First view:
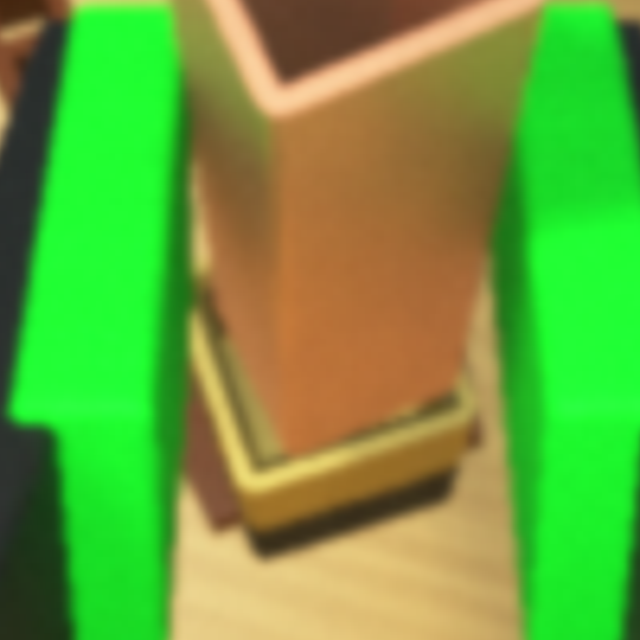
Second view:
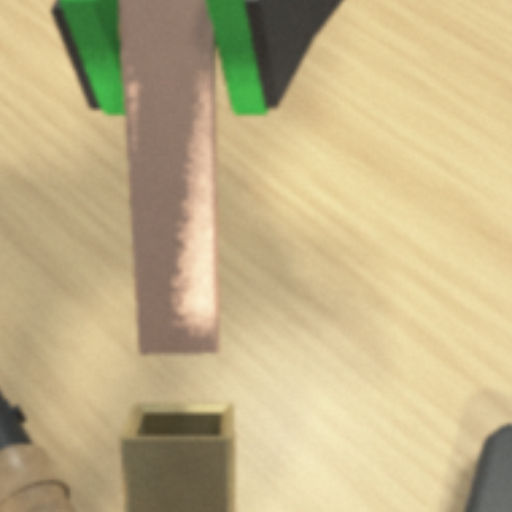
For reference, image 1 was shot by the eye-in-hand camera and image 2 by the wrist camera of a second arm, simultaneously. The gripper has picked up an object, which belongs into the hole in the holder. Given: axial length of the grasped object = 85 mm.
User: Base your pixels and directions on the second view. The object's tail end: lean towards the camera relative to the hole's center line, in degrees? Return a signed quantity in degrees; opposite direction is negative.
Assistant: 0
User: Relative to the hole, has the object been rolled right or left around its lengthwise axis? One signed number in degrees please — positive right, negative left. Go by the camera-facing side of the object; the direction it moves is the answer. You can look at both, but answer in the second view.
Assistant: 6
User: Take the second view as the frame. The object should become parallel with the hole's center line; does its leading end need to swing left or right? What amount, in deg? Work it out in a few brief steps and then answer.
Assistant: Leading end at (178, 344)
50 mm back along its center line: (168, 48)
If it were straight, that would be at (168, 48)
The difference has a component of 0.0 px right
At about 6.03 px/mm, that's 0.0 / 6.03 = 0.0 mm
Its tail end leans asin(0.0 / 50) = 0° that way
=> 0 degrees
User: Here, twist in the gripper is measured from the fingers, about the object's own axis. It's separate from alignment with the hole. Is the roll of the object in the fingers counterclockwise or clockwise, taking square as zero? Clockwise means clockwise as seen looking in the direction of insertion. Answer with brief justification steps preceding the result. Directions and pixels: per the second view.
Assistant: Across its leading end, its midline runs from (139, 345) to (218, 343)
Square in the fingers, that would run from (143, 340) to (215, 347)
So it's rolled about 24° counterclockwise
=> counterclockwise
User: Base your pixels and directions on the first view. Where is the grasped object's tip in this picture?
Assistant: (336, 340)
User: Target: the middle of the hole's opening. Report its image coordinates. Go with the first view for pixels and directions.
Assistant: (322, 343)
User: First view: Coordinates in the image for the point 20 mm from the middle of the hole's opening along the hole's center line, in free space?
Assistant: (322, 284)
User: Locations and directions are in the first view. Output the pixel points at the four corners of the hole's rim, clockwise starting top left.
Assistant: (202, 287), (380, 230), (443, 399), (262, 458)
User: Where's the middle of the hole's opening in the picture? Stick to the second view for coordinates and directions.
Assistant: (180, 419)
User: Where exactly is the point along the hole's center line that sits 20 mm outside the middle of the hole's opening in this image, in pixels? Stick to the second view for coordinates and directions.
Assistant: (176, 316)
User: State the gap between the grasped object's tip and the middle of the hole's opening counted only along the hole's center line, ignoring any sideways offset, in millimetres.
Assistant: 14.1 mm
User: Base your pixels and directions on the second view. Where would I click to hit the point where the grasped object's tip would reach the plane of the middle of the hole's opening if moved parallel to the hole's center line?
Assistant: (181, 413)
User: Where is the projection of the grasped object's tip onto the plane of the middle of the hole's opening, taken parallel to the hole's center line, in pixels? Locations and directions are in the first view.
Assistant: (335, 379)
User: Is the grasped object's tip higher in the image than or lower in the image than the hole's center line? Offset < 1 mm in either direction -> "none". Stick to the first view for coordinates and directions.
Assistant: lower
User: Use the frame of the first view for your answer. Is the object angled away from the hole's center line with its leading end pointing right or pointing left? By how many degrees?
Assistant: 0 degrees
